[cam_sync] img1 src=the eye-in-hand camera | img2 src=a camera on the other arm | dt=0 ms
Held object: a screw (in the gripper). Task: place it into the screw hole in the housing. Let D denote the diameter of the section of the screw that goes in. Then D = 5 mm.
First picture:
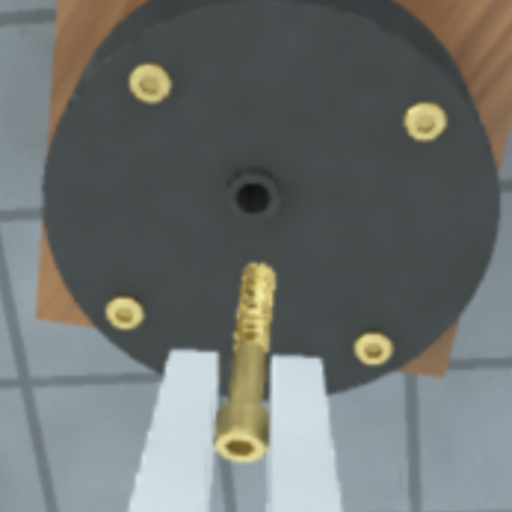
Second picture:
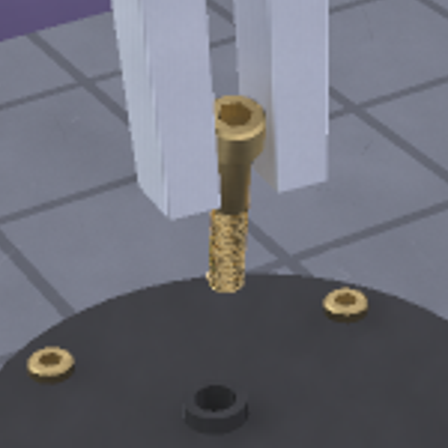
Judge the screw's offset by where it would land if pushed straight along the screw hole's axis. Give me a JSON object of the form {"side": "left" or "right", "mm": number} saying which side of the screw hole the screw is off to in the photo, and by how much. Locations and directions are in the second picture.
{"side": "right", "mm": 2.2}
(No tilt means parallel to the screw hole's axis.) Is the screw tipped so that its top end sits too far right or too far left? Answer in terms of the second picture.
right
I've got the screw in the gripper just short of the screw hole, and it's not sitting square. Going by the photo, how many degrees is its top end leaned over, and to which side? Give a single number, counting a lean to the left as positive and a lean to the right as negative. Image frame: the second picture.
-3°
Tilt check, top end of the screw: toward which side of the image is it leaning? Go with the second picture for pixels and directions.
Right
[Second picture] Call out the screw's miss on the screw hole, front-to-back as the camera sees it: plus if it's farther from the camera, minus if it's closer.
-1.3 mm
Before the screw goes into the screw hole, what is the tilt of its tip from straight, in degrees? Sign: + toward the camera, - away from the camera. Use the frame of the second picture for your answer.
-17°
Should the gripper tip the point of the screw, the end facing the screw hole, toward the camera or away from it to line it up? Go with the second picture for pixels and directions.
Toward the camera
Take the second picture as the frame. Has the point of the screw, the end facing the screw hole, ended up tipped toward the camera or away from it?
Away from it
